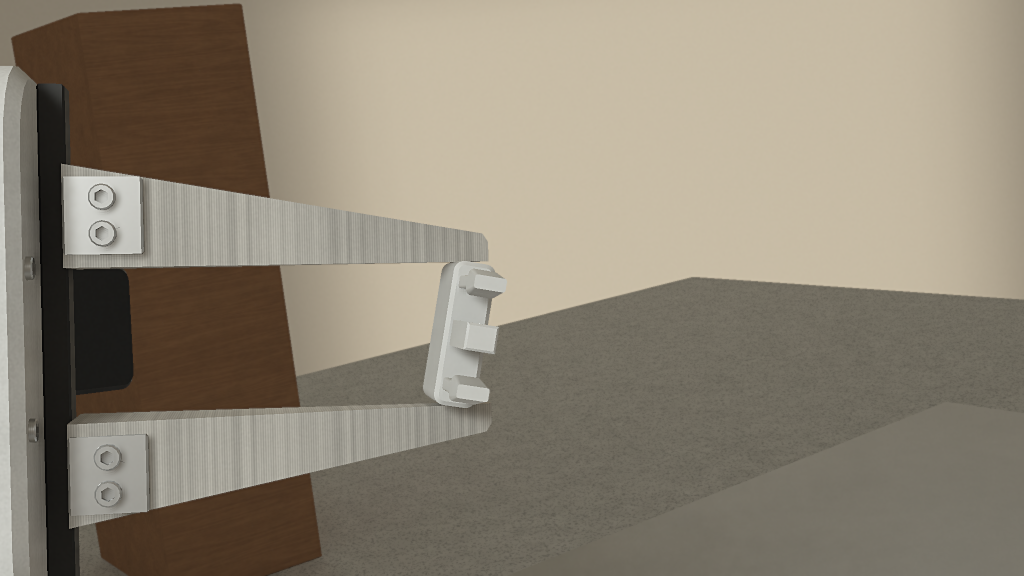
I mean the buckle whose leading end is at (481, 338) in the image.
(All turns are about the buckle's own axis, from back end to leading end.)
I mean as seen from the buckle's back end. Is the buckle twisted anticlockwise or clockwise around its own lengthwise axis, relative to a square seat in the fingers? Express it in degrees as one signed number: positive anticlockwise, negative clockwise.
10.4

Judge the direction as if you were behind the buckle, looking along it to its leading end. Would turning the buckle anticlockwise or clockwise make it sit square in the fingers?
Clockwise

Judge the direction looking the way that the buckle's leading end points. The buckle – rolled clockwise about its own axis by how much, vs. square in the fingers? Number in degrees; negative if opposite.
-10.4

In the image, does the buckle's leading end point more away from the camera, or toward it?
Toward
